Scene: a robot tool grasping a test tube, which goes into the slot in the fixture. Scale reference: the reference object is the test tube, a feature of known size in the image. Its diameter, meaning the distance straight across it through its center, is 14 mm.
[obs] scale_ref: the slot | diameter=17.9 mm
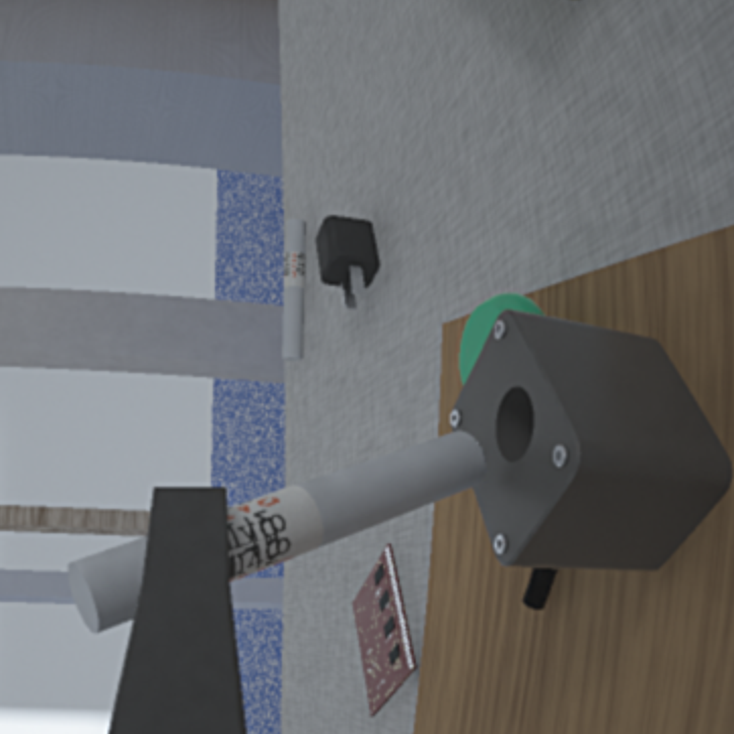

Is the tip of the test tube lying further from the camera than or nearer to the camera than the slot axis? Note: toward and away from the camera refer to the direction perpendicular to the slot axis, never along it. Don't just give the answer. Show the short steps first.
Tip at [466, 458], slot at [514, 424]
Gap along the axis ≈ 6.1 mm
Pushed straight in, it lands at [488, 460]
Its miss has a component of 22.7 px further from the camera
Scale that way ≈ 2.04 px/mm
Offset = 22.7 / 2.04 = 11.1 mm
Answer: Further
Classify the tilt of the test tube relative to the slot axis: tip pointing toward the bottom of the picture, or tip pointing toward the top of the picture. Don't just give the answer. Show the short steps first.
Tip at [466, 458]
50 mm back along its center line: [301, 518]
If it were straight, that would be at [267, 442]
The difference has a component of 68.3 px toward the bottom of the picture
At about 4.61 px/mm, that's 68.3 / 4.61 = 14.8 mm
Its rear end leans asin(14.8 / 50) = 17° that way, so its tip points toward the top of the picture
Answer: Up
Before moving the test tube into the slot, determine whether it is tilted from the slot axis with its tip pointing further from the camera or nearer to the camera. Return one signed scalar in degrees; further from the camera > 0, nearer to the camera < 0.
+19
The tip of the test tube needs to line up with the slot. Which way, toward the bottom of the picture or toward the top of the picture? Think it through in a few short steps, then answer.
Tip at [466, 458], slot at [514, 424]
Gap along the axis ≈ 6.1 mm
Pushed straight in, it lands at [488, 460]
Its miss has a component of 38.5 px toward the bottom of the picture
Scale that way ≈ 4.18 px/mm
Offset = 38.5 / 4.18 = 9.2 mm
Answer: Up
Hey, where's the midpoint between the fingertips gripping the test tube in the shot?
[190, 537]
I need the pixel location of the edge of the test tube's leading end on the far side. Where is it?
[449, 458]
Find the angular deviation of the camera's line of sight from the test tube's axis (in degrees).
47°
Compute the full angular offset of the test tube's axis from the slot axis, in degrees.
25°
